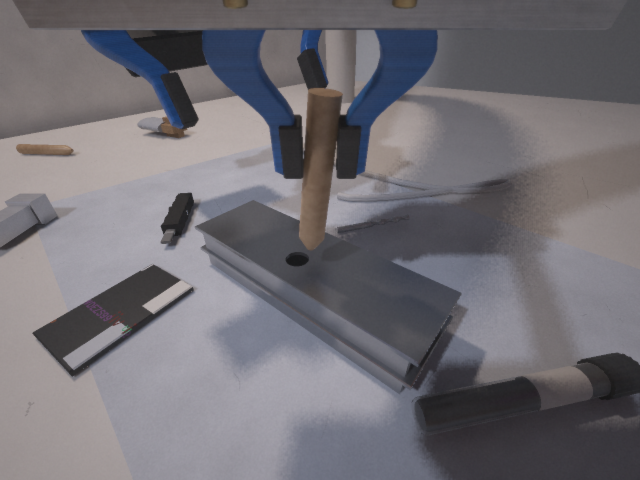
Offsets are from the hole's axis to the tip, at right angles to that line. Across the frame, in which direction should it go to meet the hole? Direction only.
left
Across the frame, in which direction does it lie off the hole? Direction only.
right
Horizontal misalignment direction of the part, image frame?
right
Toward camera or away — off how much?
6.5 mm toward the camera.
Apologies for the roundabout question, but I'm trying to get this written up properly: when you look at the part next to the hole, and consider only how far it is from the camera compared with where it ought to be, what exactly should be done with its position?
Move it farther from the camera
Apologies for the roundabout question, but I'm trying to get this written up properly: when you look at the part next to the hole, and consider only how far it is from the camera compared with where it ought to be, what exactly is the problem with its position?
It's too close to the camera
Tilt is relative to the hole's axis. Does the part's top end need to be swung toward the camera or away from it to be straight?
The top end needs to be swung away from the camera.
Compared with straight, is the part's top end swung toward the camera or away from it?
The top end is swung toward the camera.
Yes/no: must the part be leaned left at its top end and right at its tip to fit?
yes
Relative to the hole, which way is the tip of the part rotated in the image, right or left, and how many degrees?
Left, 5 degrees
